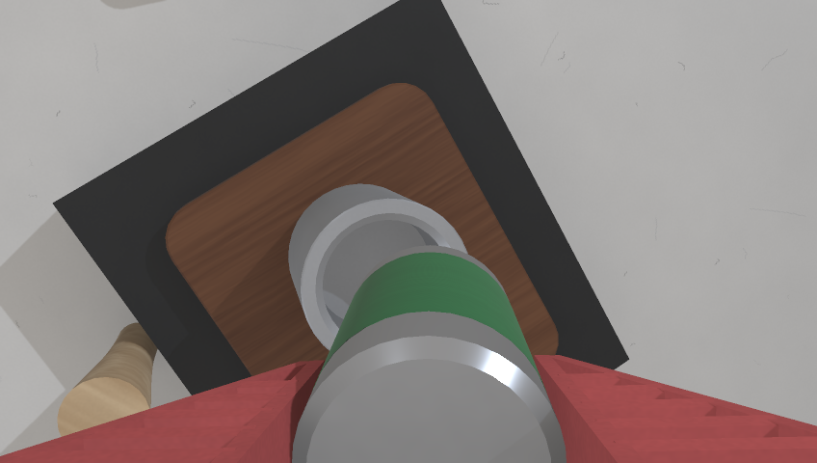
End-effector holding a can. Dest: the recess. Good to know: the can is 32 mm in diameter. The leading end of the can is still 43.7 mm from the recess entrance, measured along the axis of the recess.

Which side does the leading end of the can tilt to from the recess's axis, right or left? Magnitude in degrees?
right, 15°
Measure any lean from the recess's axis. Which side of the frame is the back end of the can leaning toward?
Left
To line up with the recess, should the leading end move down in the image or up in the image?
down
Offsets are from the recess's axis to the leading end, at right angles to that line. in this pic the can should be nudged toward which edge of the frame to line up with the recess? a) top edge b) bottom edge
b
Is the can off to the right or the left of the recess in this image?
The left
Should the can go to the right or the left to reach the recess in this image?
The right
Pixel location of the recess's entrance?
(389, 286)
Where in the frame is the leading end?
(430, 323)
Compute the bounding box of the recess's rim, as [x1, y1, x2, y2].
[323, 221, 451, 349]
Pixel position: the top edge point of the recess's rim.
(388, 221)
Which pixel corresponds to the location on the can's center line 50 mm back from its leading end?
(428, 432)
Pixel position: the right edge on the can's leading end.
(501, 323)
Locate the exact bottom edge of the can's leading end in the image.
(430, 390)
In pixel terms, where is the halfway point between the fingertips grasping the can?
(430, 397)
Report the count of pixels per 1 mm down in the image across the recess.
3.8
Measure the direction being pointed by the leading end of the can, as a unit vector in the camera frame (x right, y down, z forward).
[0.03, -0.16, 0.99]
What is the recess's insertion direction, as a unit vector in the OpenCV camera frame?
[-0.23, -0.15, 0.96]
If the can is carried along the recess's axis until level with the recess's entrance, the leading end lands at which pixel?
(386, 277)
